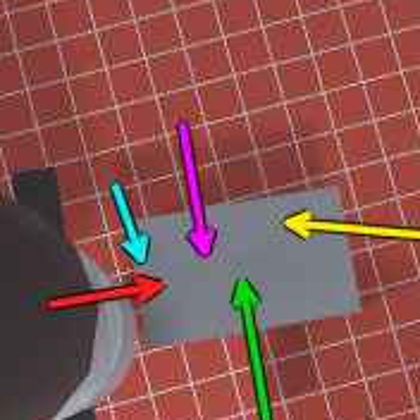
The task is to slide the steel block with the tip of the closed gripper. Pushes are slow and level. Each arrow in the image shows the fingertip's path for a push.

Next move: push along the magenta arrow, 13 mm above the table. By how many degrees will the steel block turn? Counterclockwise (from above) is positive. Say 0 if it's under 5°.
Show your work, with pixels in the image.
The push goes from [182, 125] to [204, 251].
In the image, it goes mostly down.
The center of mass is at [242, 270].
The push's line passes left of the center of mass.
Pushing down, left of the center of mass, turns it counterclockwise.
Answer: 19
